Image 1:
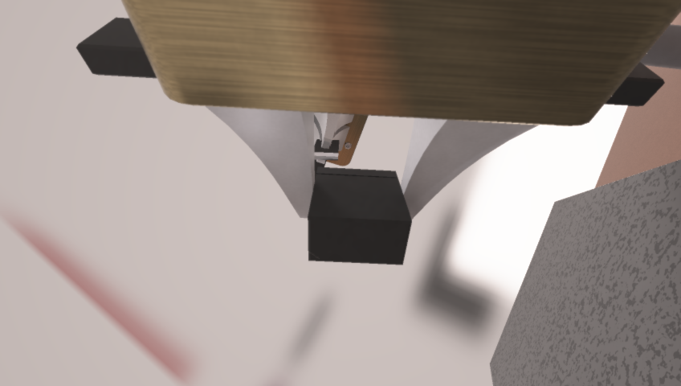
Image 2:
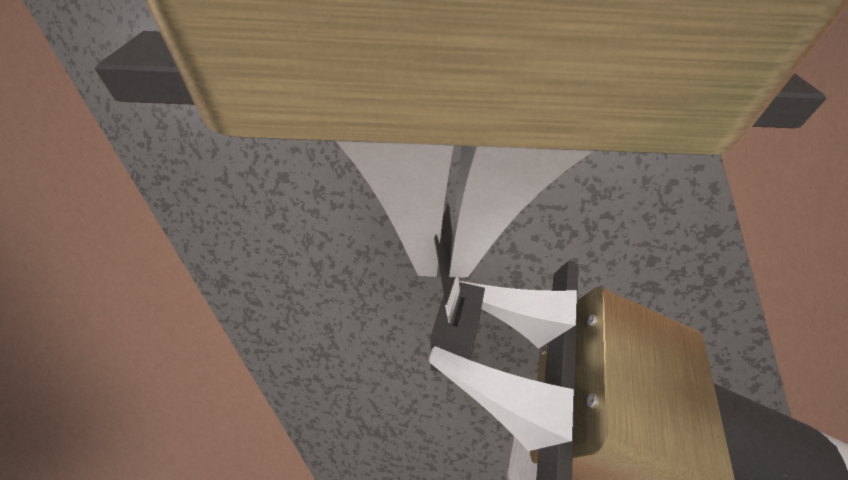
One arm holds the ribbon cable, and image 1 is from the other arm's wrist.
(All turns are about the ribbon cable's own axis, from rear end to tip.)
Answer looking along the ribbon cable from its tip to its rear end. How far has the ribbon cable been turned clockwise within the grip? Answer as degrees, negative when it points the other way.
-16.4
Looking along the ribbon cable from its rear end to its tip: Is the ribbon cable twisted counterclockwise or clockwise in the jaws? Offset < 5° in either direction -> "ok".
clockwise
